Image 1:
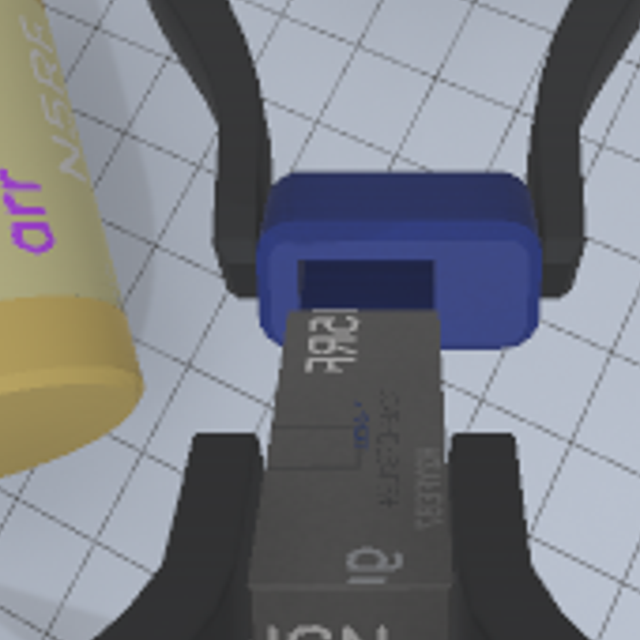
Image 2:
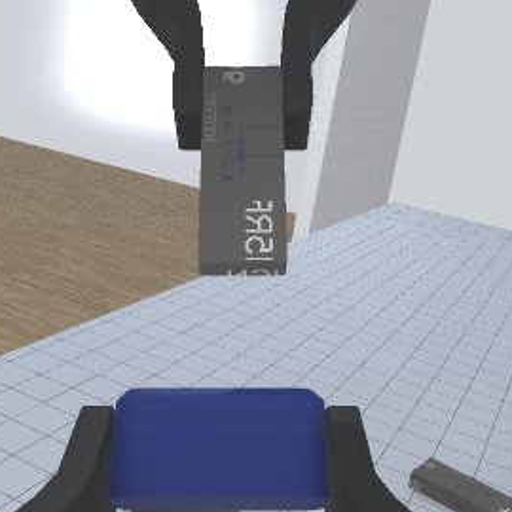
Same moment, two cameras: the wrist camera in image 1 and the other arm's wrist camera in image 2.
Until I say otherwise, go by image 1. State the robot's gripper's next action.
Shift the gripped workpiece 5 mm away from the camera. Then push it straight in.

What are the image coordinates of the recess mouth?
[366, 286]

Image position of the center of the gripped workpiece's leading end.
[363, 336]

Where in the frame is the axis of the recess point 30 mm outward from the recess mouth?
[359, 428]

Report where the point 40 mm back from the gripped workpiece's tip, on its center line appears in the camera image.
[352, 594]

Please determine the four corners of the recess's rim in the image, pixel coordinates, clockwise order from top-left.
[297, 259], [435, 259], [435, 313], [298, 313]

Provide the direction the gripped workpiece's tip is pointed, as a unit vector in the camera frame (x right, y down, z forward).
[-0.01, -0.35, 0.94]

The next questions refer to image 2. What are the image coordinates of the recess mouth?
[244, 397]

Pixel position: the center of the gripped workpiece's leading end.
[242, 269]

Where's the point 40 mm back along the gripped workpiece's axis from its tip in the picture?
[242, 86]

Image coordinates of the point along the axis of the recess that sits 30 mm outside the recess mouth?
[244, 237]

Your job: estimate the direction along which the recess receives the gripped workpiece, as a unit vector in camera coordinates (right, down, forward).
[0.00, 0.88, -0.47]

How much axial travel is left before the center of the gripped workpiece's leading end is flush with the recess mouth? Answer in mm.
21 mm

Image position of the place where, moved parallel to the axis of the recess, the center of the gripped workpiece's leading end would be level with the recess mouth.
[242, 389]

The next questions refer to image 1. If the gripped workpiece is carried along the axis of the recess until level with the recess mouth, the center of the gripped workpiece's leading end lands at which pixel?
[368, 246]

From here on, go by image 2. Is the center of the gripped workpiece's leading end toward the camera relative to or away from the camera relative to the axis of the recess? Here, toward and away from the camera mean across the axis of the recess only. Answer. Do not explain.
toward

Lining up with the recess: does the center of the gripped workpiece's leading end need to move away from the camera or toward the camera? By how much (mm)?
away, 5 mm

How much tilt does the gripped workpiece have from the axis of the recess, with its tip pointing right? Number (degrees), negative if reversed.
0
